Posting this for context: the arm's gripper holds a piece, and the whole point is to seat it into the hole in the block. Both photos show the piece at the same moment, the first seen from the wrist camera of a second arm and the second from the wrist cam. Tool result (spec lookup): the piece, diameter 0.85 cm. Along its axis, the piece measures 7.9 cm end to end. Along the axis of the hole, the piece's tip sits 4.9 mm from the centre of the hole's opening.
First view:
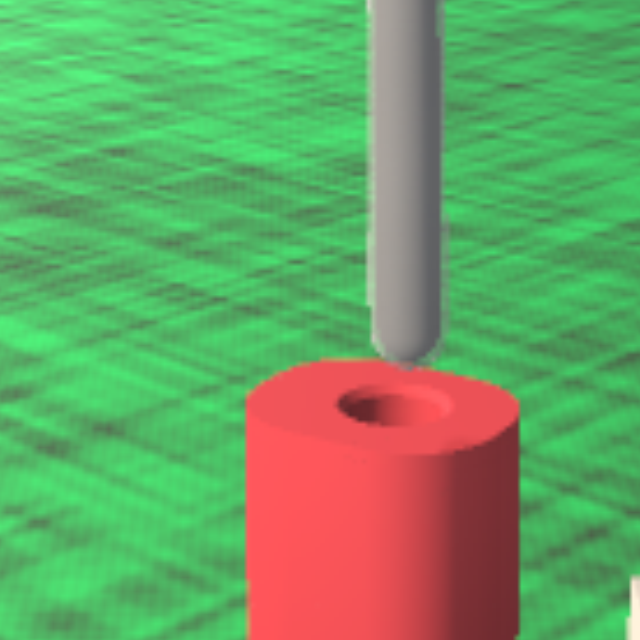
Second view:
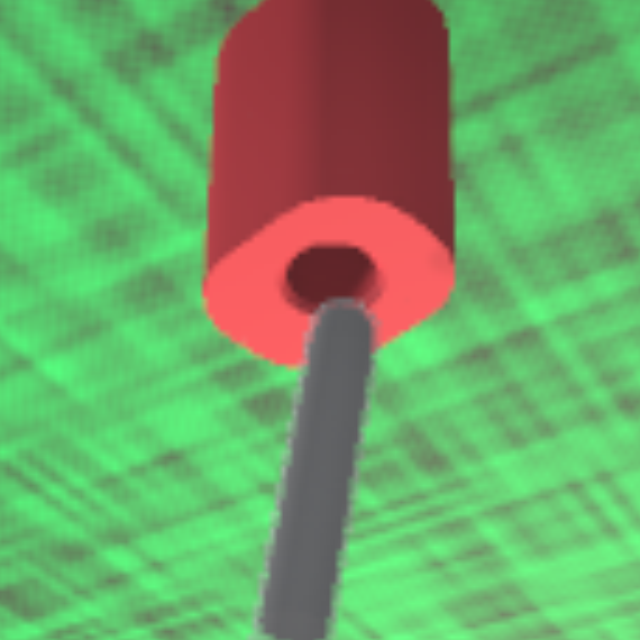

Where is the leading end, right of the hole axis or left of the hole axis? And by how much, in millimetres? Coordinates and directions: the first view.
right, 1.6 mm
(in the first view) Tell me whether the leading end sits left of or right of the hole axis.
right
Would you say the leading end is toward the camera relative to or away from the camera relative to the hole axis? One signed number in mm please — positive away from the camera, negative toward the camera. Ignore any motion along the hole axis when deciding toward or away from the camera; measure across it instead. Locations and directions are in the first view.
-1.6
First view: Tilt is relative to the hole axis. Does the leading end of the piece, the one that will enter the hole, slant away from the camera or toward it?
toward
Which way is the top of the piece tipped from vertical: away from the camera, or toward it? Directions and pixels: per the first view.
away
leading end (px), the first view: [408, 368]
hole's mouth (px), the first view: [394, 404]
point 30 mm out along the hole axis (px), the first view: [394, 145]
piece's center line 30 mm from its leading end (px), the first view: [406, 99]
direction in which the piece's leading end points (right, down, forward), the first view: [0.01, 1.00, 0.04]
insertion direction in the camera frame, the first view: [0.01, 0.99, 0.17]
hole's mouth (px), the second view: [331, 281]
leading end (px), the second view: [348, 308]
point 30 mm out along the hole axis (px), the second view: [328, 492]
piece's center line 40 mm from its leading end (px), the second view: [298, 595]
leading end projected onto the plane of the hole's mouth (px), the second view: [348, 275]
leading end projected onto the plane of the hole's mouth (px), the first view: [408, 409]
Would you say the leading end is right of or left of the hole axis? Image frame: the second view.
right
